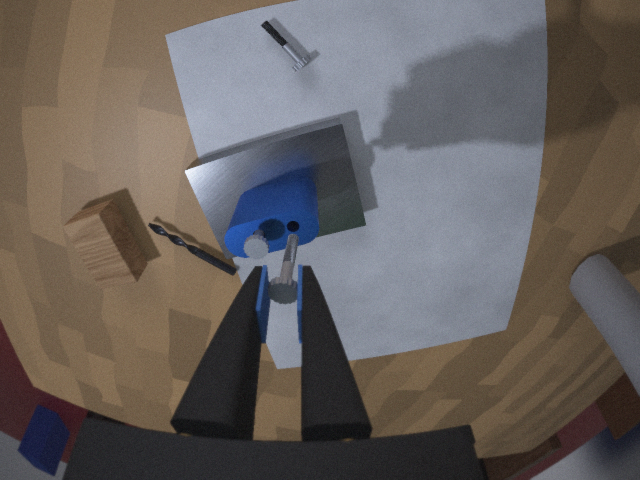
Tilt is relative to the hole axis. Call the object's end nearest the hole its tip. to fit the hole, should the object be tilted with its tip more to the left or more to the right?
left
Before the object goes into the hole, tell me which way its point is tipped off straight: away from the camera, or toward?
Toward
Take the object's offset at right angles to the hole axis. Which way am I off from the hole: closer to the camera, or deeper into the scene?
Closer to the camera.
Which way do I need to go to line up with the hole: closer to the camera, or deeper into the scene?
Deeper into the scene.
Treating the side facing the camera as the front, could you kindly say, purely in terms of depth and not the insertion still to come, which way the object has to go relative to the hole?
Toward the back
